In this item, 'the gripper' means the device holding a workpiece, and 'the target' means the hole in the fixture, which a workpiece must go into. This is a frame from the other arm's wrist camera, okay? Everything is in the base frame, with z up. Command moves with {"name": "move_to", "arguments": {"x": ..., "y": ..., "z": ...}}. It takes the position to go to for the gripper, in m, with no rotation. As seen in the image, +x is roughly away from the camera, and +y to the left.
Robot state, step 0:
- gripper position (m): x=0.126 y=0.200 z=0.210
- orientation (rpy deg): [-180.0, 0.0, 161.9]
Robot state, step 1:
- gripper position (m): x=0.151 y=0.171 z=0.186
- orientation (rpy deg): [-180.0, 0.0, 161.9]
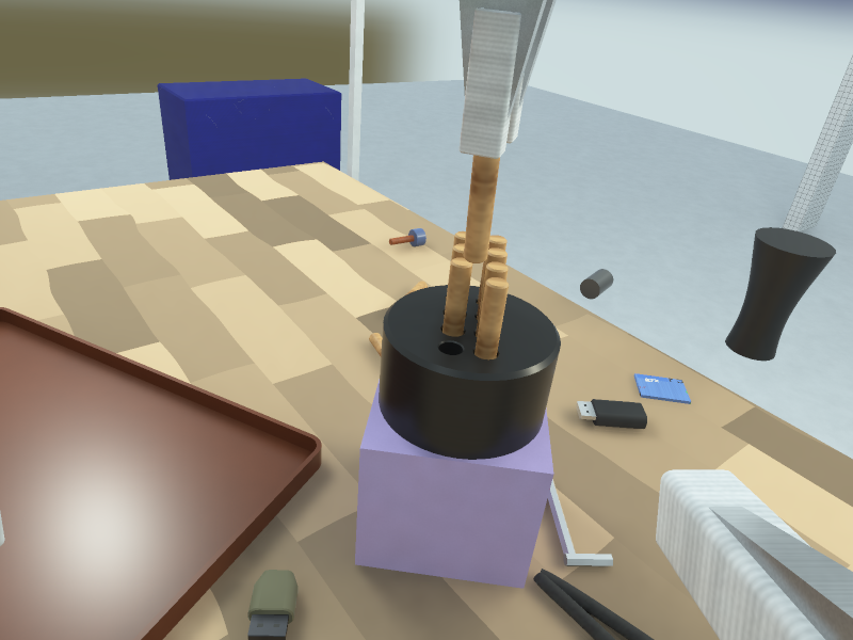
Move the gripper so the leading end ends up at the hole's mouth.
{"name": "move_to", "arguments": {"x": 0.152, "y": 0.175, "z": 0.148}}
